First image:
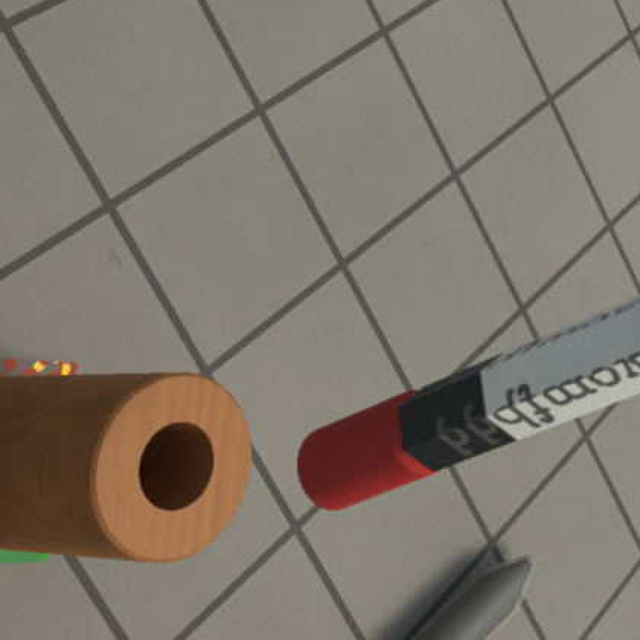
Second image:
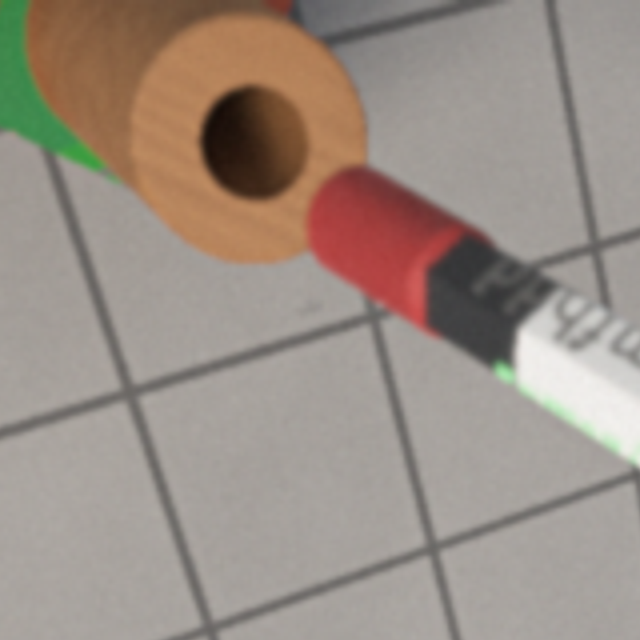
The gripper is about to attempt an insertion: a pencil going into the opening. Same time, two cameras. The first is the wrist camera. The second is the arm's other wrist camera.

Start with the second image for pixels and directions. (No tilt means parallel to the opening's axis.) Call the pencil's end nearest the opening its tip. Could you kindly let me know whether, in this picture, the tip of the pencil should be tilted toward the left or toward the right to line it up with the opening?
The tip should be tilted toward the right.
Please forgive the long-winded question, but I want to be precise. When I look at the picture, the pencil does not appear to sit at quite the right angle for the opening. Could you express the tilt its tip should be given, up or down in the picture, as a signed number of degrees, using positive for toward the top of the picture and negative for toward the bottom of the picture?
-8°
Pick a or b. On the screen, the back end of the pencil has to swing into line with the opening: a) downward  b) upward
b
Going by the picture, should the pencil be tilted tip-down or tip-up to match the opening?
tip-down
